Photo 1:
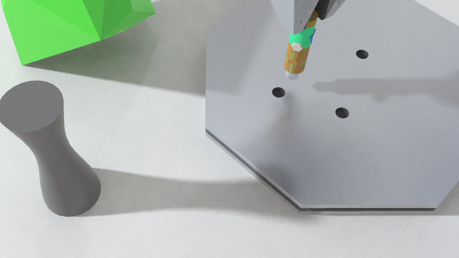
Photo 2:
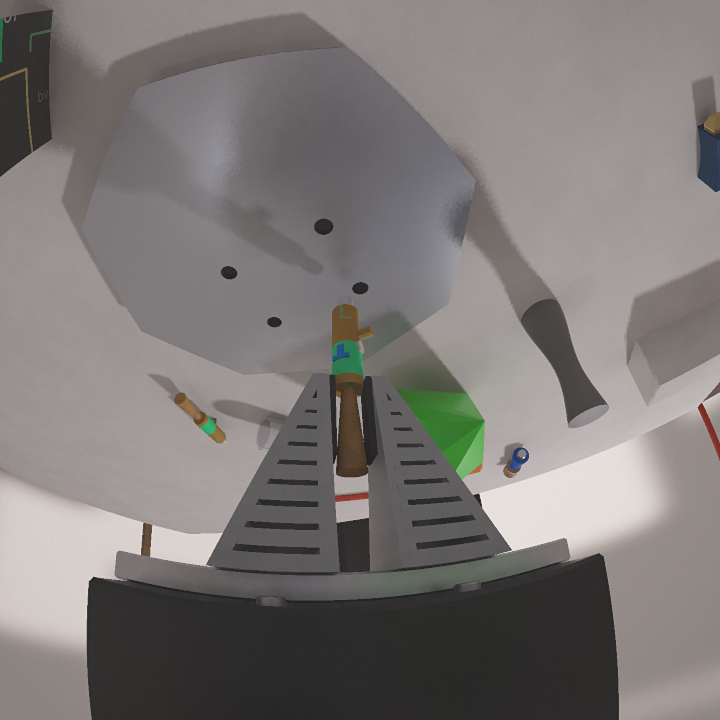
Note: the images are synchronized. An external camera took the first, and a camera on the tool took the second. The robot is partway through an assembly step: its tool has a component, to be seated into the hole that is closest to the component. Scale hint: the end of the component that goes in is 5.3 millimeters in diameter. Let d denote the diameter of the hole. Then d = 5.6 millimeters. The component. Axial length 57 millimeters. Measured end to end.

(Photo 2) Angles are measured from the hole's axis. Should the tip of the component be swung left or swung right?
It should be swung left.
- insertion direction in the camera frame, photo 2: [-0.09, -0.80, 0.59]
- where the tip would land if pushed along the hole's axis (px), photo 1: (290, 86)
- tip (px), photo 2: (344, 301)
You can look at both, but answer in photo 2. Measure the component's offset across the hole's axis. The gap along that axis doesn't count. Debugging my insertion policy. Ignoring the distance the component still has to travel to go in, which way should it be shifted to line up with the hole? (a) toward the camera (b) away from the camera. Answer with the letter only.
b
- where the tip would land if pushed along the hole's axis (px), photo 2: (343, 286)
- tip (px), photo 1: (292, 75)
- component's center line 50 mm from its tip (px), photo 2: (350, 444)
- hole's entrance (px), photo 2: (360, 288)
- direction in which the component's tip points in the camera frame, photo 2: [-0.06, -0.80, 0.60]
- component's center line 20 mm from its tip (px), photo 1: (299, 41)
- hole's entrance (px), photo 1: (278, 92)
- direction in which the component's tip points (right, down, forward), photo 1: [-0.05, 0.58, 0.82]
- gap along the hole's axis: 7.5 mm
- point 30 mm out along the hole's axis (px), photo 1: (286, 43)
